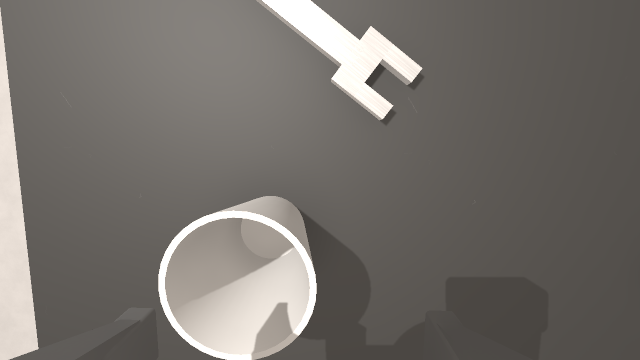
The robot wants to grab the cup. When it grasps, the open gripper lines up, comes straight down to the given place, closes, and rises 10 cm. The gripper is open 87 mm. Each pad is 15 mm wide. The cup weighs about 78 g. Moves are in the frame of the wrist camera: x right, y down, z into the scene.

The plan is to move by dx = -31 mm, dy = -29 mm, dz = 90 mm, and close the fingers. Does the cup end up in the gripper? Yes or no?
Yes

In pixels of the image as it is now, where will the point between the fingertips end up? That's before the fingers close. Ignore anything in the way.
(253, 215)

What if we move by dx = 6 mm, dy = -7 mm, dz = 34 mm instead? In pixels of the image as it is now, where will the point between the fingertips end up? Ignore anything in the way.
(311, 278)

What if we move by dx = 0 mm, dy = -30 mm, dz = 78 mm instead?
(303, 215)

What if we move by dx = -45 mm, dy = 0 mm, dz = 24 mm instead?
(185, 304)

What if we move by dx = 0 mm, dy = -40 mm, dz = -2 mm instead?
(289, 212)
